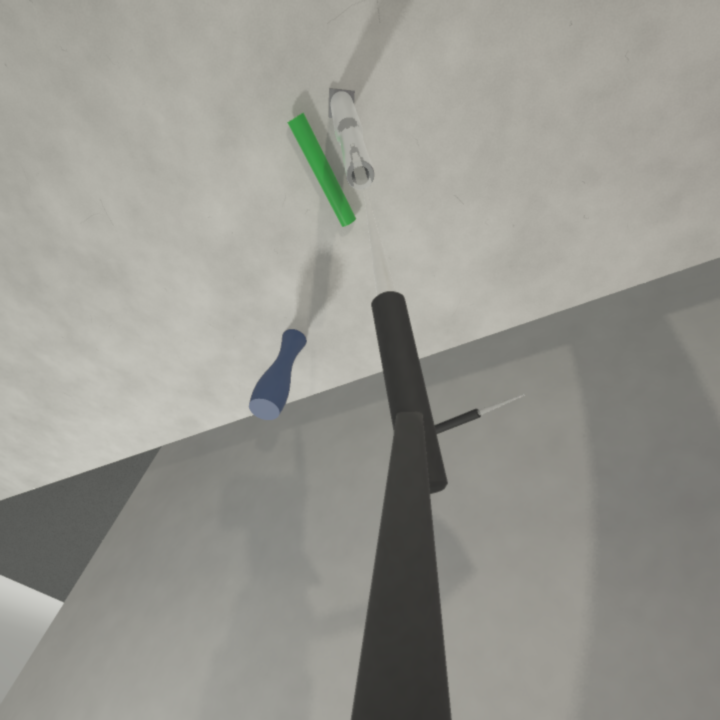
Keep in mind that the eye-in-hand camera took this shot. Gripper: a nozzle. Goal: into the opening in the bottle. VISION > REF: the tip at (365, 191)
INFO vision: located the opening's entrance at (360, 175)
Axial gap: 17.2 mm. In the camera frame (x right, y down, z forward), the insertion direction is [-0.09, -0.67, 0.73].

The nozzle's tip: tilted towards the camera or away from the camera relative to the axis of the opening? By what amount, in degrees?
towards, 18 deg

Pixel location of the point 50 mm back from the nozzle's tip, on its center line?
(387, 300)

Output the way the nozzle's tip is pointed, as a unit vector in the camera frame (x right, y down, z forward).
[-0.13, -0.86, 0.49]

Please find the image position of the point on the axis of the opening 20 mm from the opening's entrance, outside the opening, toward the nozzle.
(365, 194)

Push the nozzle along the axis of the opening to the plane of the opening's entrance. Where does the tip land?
(361, 176)

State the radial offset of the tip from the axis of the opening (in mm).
0.3 mm
